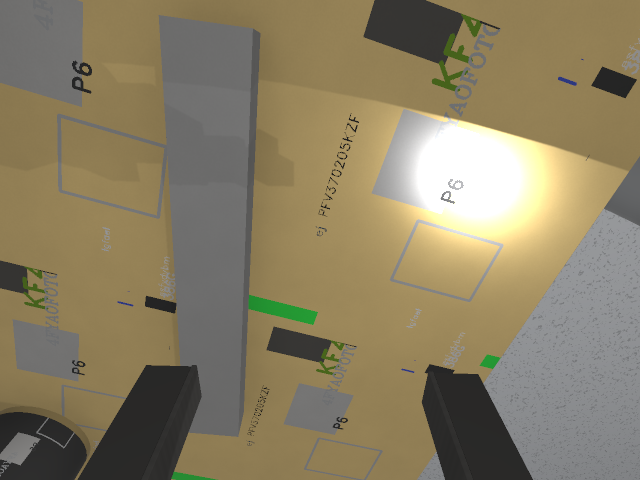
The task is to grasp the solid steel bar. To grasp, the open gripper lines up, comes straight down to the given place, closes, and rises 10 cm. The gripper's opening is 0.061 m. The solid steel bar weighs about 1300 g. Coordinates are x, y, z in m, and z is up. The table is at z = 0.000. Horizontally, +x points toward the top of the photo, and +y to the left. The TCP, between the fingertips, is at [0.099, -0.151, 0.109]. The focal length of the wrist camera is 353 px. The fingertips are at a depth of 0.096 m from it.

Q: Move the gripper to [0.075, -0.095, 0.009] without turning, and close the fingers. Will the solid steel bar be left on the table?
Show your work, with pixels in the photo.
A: Open fingertips: [161, 269] and [271, 272]
Their height above the table: 0.009 m
Way in: clear.
The fingers overlap it by 0.010 m from their tips.
Width at the pads: 0.037 m
Once gripped, the pads press on it about 5° from head-on.
Weight: about 1300 g
Center of mass: [214, 275], 0.003 m horizontally from the middle of where it's gripped
The pads can hold that.
Answer: No.

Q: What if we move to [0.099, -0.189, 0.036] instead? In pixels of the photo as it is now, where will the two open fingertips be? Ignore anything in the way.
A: [333, 255] and [466, 259]

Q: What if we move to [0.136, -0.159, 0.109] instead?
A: [209, 260] and [478, 268]
